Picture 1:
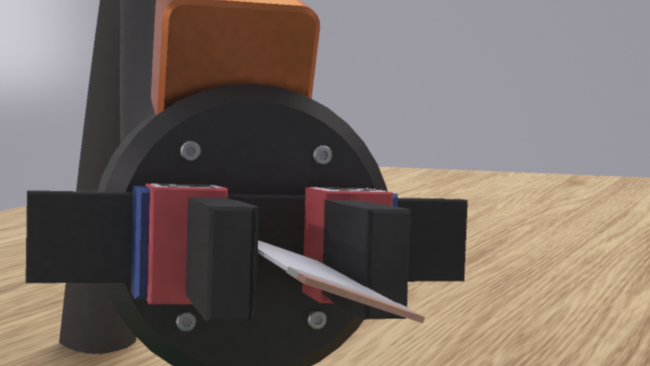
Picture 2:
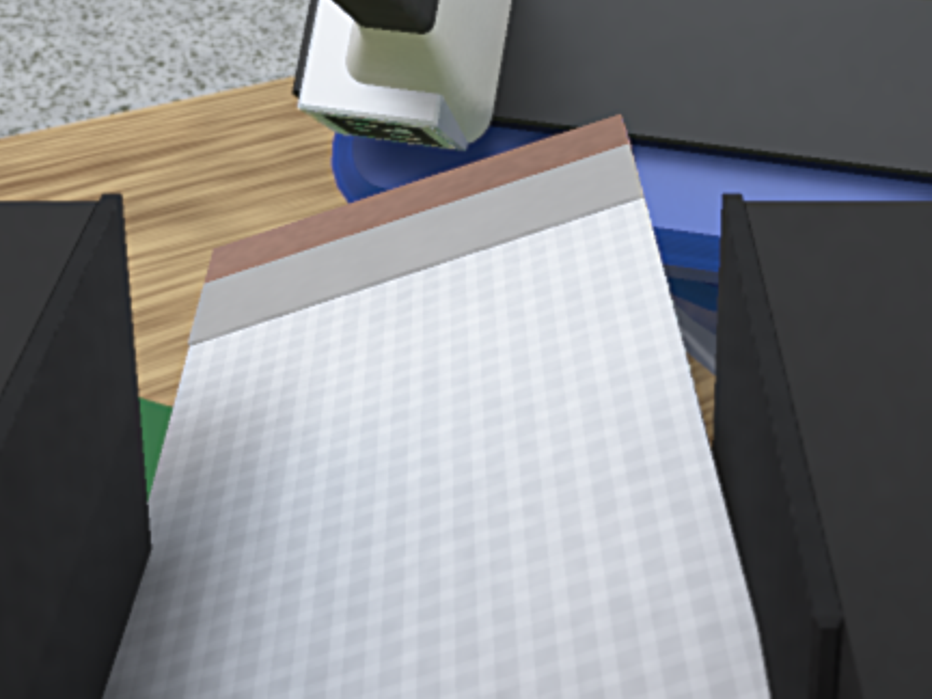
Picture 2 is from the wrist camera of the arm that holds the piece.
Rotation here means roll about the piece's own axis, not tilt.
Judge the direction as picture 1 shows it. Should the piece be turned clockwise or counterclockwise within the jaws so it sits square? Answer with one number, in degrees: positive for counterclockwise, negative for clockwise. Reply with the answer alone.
+18

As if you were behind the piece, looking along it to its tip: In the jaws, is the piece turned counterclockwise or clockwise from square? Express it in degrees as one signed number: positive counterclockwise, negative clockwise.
+18
